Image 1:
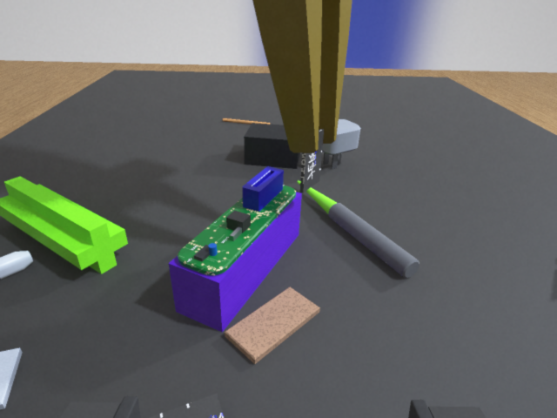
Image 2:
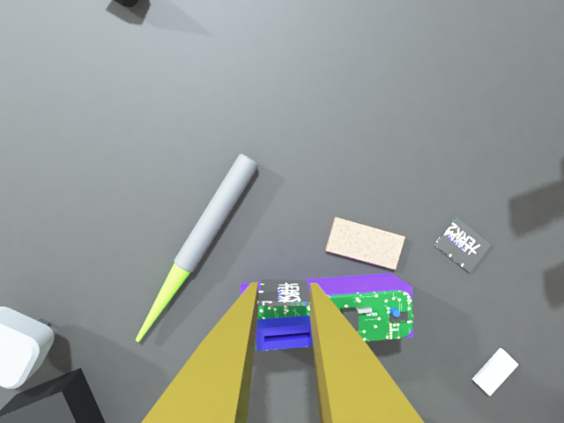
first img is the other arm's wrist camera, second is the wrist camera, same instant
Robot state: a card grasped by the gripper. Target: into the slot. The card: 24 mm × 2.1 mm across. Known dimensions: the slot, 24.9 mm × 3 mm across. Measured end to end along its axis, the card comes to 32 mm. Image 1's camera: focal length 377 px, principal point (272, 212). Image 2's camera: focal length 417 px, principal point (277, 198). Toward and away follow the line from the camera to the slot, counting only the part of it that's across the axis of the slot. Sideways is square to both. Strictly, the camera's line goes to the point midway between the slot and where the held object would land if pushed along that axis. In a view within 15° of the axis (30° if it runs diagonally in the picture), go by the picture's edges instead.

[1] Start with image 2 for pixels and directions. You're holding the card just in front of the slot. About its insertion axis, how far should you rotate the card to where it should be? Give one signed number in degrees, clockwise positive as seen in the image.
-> -3°
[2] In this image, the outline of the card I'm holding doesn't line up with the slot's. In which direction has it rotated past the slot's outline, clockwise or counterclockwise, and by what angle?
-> Clockwise, 3°.
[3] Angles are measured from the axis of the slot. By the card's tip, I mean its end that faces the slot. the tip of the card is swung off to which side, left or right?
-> right
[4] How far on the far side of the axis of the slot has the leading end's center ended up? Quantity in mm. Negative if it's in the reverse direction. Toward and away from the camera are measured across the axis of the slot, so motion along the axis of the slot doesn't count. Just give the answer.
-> -29.3
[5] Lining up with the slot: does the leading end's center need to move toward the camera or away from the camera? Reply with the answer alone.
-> Away
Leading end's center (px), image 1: (310, 186)
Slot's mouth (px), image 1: (263, 178)
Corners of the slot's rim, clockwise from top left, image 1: (251, 185), (270, 170), (274, 171), (256, 186)
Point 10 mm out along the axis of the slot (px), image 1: (264, 163)
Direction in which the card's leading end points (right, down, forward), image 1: [-0.03, 0.91, 0.41]
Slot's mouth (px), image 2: (287, 337)
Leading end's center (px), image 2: (284, 281)
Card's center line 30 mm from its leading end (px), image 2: (284, 302)
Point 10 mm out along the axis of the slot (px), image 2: (290, 344)
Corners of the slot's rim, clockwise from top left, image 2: (264, 336), (310, 332), (310, 337), (264, 341)
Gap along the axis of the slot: 1.6 mm
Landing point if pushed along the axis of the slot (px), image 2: (283, 280)
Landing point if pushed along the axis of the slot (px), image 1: (309, 189)
